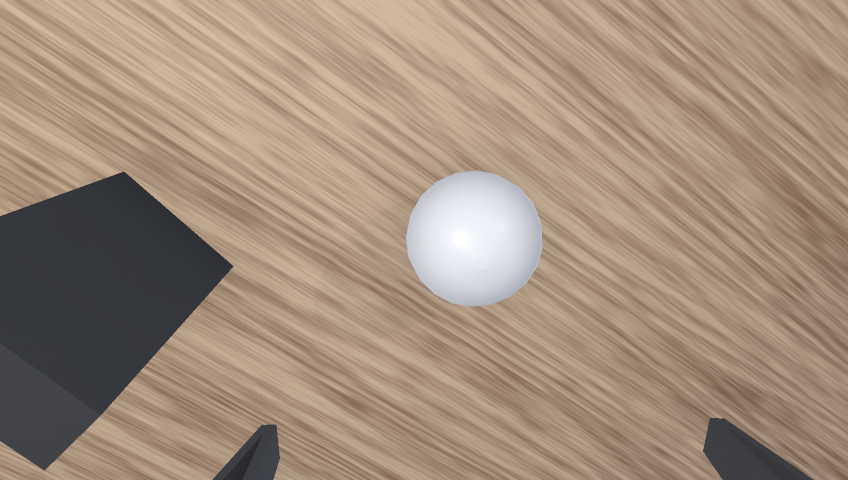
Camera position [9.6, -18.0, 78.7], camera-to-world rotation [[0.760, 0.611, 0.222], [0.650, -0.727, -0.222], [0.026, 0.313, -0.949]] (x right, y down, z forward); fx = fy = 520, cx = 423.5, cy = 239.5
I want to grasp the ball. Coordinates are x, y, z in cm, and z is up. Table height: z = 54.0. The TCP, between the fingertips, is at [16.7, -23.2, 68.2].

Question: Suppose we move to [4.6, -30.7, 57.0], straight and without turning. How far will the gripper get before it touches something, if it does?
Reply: About 7.6 cm
